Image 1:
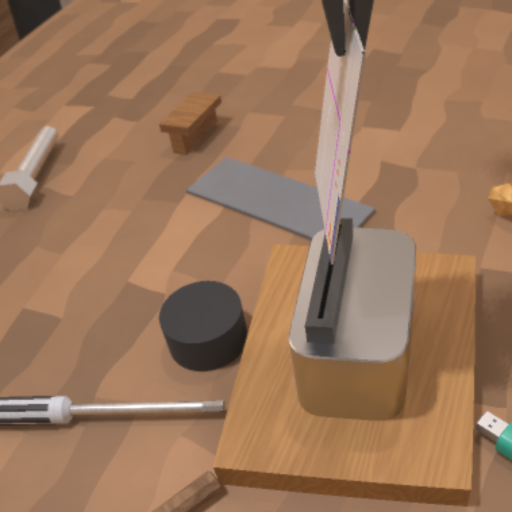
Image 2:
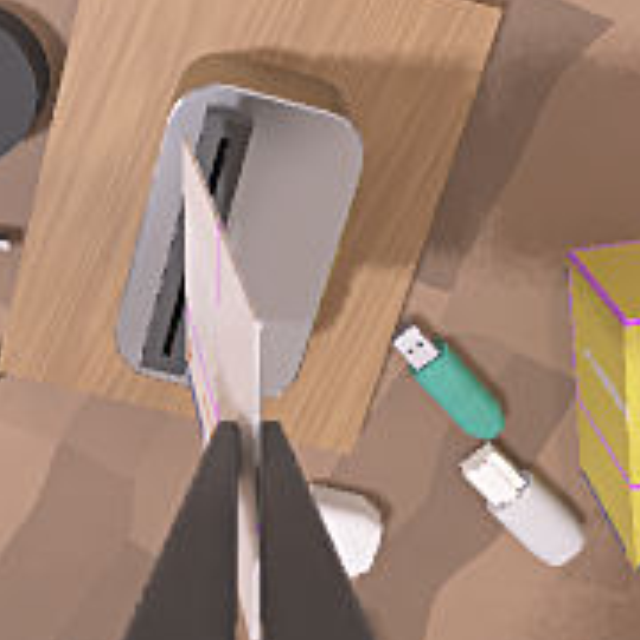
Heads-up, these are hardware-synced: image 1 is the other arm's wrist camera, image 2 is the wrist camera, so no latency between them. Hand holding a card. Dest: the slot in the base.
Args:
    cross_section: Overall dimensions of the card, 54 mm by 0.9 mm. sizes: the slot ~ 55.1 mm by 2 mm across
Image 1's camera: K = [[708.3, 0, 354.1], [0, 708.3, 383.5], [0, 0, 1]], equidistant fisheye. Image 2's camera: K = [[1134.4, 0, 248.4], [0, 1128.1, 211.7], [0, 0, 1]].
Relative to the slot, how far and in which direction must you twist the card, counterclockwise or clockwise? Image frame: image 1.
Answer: Twist it 15° clockwise.
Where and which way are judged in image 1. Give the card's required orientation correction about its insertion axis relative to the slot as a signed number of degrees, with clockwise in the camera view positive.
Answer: 15°
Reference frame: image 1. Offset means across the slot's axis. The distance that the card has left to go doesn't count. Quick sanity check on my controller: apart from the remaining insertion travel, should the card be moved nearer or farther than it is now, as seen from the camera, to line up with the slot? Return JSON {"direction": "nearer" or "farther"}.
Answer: {"direction": "nearer"}
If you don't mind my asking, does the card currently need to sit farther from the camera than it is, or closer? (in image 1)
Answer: closer
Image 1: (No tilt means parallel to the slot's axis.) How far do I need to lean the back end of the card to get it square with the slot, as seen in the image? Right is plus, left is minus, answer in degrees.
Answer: -9°
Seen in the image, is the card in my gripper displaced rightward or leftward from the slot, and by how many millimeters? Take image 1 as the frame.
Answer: Leftward, 1.0 mm
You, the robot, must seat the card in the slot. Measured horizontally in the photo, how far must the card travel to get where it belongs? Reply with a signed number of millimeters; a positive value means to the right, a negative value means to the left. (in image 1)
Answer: +1.0 mm
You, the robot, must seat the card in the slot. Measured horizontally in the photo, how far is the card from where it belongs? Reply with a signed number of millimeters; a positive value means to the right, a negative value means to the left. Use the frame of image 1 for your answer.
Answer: -1.0 mm
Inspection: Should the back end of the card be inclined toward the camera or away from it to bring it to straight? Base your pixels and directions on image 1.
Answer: The back end should be inclined 2° away from the camera.
